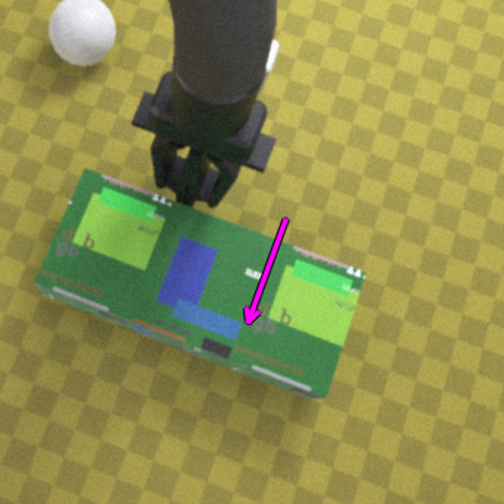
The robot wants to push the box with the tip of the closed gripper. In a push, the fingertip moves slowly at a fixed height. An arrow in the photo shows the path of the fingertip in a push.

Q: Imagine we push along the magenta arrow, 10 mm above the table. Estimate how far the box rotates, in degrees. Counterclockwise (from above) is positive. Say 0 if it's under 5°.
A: -30

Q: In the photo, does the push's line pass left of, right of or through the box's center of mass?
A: Right of it

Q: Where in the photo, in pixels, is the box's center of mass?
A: (197, 284)

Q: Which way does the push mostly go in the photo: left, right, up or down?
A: down

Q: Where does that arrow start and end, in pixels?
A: From (285, 219) to (248, 321)
